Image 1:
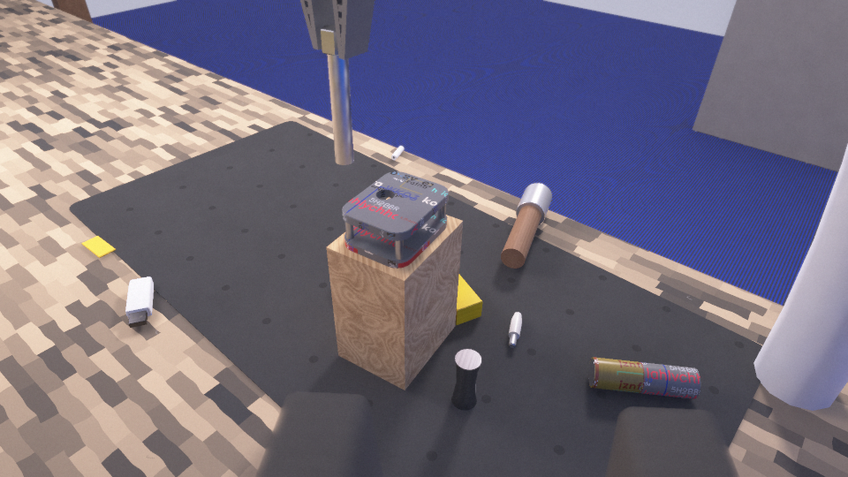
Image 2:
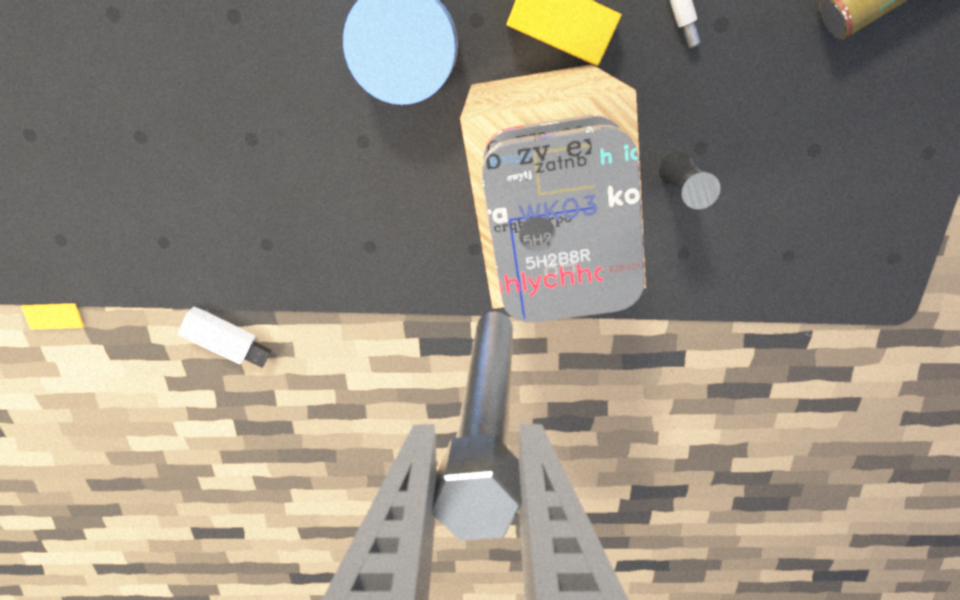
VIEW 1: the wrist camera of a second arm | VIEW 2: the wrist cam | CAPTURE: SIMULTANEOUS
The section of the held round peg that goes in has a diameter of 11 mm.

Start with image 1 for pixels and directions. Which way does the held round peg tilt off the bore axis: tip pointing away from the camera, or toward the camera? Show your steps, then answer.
If it were straight, the held round peg would be seen about 61° from end-on
It's seen about 65° from end-on
Its rear end leans 65 - 61 = 4° away from the camera, so its tip points toward the camera
Answer: Toward

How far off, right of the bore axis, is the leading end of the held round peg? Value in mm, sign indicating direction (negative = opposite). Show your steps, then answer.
Tip at [344, 161], bore at [385, 194]
Gap along the axis ≈ 27.1 mm
Pushed straight in, it lands at [347, 199]
Its miss has a component of 38.0 px left
Scale that way ≈ 1.61 px/mm
Offset = 38.0 / 1.61 = 23.6 mm
Answer: -23.6

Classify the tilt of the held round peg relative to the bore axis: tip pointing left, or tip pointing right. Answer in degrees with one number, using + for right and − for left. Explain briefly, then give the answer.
Tip at [344, 161]
50 mm back along its center line: [339, 76]
If it were straight, that would be at [338, 78]
The difference has a component of 0.8 px right
At about 1.87 px/mm, that's 0.8 / 1.87 = 0.4 mm
Its rear end leans asin(0.4 / 50) = 0° that way
Answer: 0

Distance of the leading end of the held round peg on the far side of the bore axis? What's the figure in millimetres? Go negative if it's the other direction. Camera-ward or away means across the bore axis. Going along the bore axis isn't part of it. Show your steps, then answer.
Image 1: tip at [344, 161], bore at [385, 194]
Image 2: tip at [494, 328], bore at [537, 234]
Let g be the gap along the axis, d the offset away from image 1's camera, and s the offset to the right in image 1
s ≈ -23.7 mm
In image 1 it looks 20.3 mm out along the axis: 0.84 g + 0.54 d + 0.02 s = 20.3
In image 2 it looks 24.8 mm out along the axis: 0.34 g - 0.77 d - 0.54 s = 24.8
Solving: g = 27.1 mm, d = -3.6 mm
Answer: -3.6

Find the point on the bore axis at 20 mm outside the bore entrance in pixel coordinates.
[384, 166]

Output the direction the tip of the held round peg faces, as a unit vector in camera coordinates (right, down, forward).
[-0.02, 0.84, 0.55]

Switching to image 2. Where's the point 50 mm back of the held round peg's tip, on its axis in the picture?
[483, 427]

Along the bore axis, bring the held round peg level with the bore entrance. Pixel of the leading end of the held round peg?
[494, 290]

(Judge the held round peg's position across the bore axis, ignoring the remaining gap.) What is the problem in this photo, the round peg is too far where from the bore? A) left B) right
A

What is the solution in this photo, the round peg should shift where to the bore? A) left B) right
B

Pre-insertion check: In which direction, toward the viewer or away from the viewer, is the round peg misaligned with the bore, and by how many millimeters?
Away from the viewer, 18.4 mm
